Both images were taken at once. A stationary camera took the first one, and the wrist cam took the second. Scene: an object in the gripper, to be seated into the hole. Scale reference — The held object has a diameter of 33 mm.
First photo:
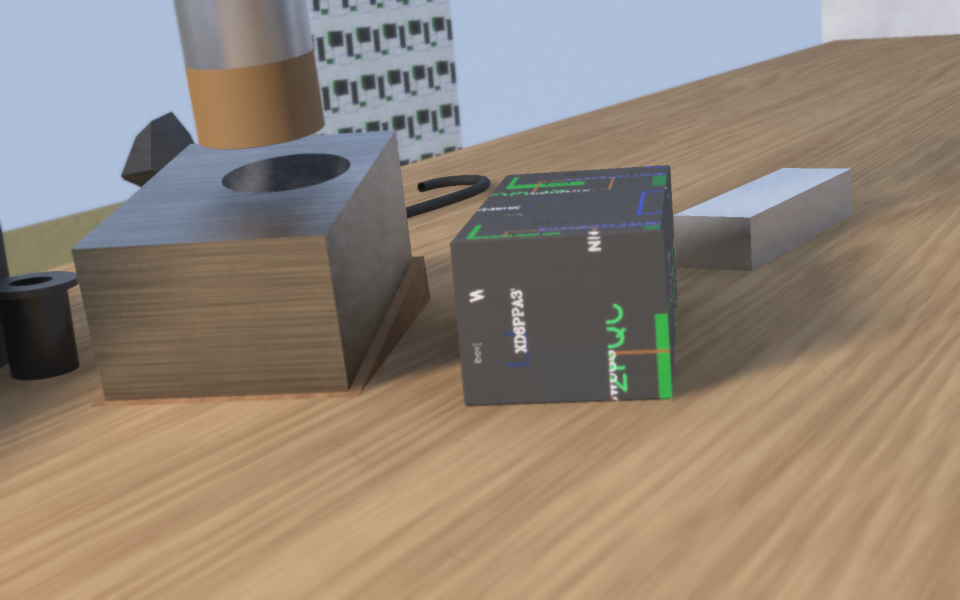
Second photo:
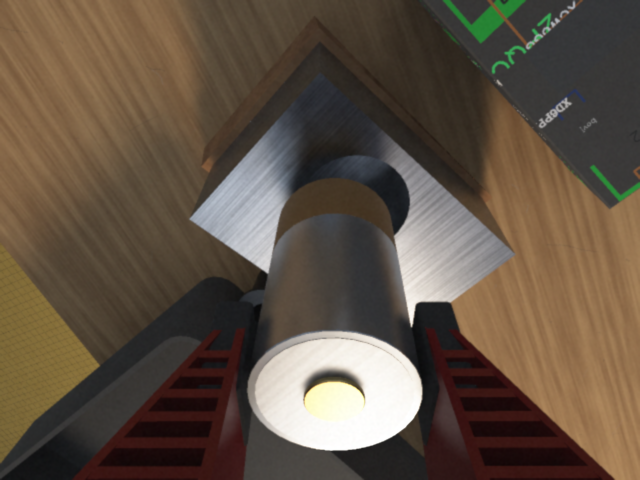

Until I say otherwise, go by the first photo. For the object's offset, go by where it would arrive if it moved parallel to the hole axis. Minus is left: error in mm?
-4 mm
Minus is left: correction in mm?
4 mm
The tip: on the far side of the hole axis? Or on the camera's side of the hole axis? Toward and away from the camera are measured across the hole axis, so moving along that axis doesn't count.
Far side
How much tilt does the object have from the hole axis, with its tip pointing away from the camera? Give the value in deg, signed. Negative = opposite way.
-2
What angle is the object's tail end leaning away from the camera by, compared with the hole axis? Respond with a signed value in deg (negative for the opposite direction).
2
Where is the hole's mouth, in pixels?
[286, 172]
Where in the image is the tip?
[262, 133]
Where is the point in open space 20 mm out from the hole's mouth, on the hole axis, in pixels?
[274, 97]
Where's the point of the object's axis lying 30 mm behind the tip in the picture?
[243, 17]
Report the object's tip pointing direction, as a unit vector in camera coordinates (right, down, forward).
[0.11, 0.93, 0.34]
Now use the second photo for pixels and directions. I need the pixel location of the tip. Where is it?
[334, 228]
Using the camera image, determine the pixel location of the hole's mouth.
[355, 206]
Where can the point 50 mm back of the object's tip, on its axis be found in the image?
[334, 354]
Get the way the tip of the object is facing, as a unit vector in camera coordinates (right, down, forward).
[0.03, -0.53, 0.84]
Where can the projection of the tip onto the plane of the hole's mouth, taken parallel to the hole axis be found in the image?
[333, 212]
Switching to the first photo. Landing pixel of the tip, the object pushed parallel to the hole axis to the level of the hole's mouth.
[268, 169]
